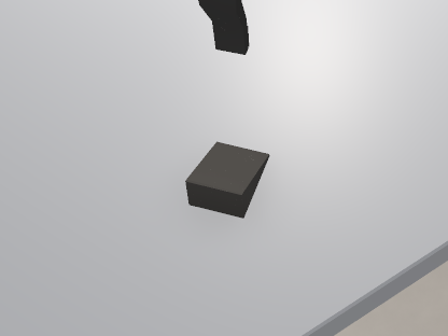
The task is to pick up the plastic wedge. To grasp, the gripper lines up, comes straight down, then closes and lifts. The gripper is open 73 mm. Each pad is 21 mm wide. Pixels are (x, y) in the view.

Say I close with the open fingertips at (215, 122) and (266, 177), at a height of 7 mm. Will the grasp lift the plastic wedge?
No.
